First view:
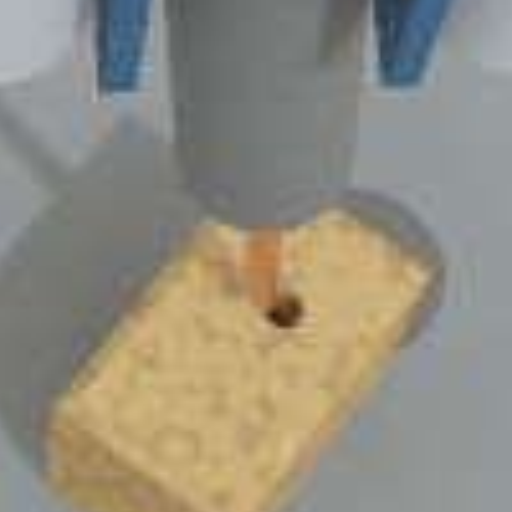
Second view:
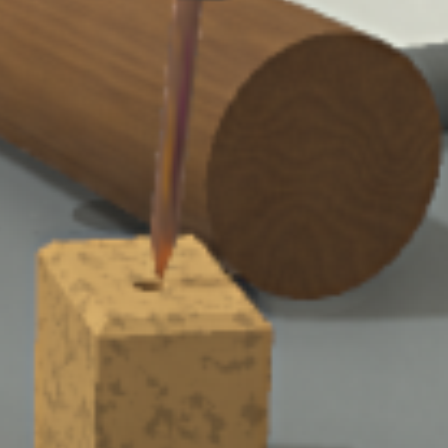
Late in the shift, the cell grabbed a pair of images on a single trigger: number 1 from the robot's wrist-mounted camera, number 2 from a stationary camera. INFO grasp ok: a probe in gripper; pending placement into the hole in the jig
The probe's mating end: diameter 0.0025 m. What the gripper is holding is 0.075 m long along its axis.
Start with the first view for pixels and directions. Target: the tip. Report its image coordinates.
[263, 309]
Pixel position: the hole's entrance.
[284, 309]
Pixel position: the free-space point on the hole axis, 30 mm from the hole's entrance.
[347, 129]
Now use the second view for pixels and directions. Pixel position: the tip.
[159, 280]
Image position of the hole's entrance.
[149, 286]
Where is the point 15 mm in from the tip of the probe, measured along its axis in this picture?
[176, 111]
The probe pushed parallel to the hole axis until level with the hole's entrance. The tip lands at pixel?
[159, 282]
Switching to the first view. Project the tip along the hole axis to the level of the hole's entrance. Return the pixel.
[262, 310]
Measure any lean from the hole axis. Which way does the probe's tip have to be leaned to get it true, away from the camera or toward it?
Toward
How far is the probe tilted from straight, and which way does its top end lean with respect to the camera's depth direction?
3 degrees, top end toward the camera
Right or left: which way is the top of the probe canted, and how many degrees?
Left, 6 degrees
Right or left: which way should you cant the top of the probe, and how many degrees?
Right, 6 degrees
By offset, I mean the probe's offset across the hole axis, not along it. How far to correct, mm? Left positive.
-1 mm
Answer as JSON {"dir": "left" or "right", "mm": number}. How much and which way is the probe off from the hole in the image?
{"dir": "left", "mm": 1}
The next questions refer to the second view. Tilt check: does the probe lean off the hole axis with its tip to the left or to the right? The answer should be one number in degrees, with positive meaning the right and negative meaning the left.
-4
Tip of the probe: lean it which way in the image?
Right
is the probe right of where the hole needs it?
yes
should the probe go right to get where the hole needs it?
no
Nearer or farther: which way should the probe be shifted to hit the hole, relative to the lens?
Nearer
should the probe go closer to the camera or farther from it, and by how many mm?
closer to the camera, 1 mm
